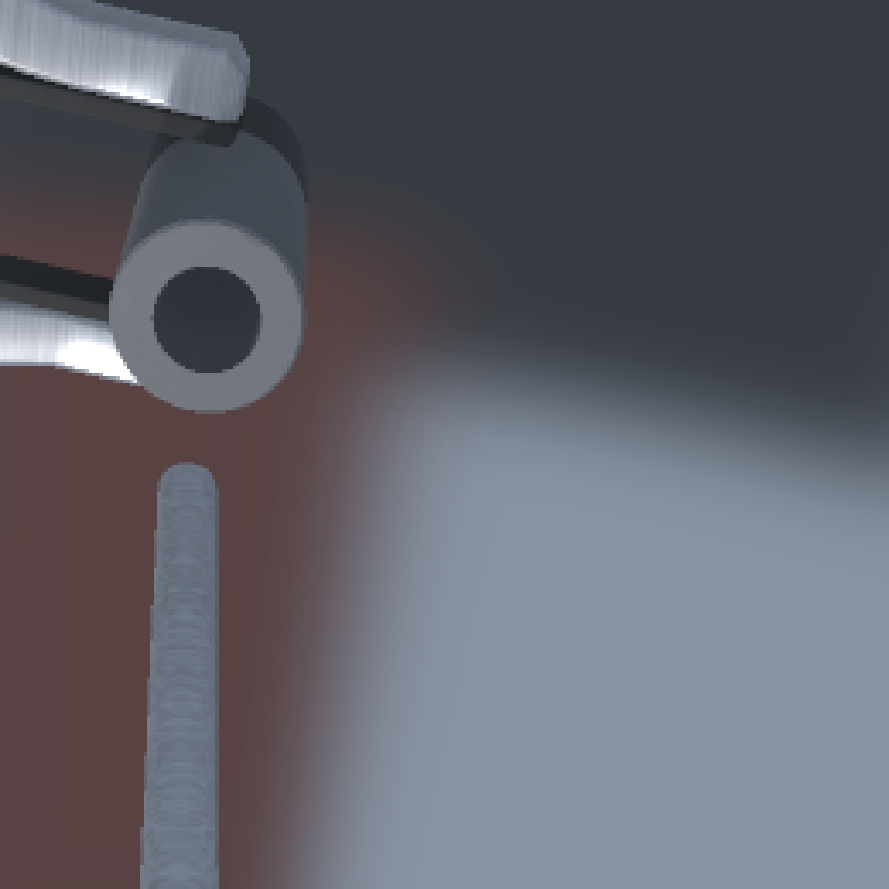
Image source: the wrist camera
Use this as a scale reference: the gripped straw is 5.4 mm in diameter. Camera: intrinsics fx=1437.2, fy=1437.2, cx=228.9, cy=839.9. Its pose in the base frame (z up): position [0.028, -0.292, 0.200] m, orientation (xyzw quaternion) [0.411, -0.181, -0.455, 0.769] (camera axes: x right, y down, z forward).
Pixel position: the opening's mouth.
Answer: (207, 321)

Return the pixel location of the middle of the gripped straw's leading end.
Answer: (187, 488)

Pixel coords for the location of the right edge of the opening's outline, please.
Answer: (260, 329)

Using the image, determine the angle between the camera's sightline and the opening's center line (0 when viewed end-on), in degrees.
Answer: 22°

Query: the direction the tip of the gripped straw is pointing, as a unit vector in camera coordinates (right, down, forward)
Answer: [-0.01, -0.72, 0.69]

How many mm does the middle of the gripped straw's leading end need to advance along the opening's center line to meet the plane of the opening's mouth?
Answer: 25 mm

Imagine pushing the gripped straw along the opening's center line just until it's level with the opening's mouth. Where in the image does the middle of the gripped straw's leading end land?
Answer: (203, 374)

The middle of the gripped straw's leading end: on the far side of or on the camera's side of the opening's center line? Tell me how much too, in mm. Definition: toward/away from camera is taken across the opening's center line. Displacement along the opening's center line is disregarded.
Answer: far side, 6 mm

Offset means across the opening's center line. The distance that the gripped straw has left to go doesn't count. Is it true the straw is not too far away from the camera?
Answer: No

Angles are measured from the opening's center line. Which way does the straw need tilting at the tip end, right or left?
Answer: Right

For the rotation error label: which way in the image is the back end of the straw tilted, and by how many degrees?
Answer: Right, 4°

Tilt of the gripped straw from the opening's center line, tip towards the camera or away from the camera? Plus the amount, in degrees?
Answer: towards, 4°

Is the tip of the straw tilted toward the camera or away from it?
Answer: toward

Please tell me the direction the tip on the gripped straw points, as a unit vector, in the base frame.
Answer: [-0.85, -0.49, -0.16]

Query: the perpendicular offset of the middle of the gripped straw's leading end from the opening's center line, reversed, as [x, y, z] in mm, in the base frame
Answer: [0.4, 0.3, -5.8]

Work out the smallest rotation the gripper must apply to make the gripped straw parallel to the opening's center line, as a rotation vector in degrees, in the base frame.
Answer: [-3, 4, 3]

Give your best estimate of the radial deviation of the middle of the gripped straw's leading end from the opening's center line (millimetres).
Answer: 6 mm
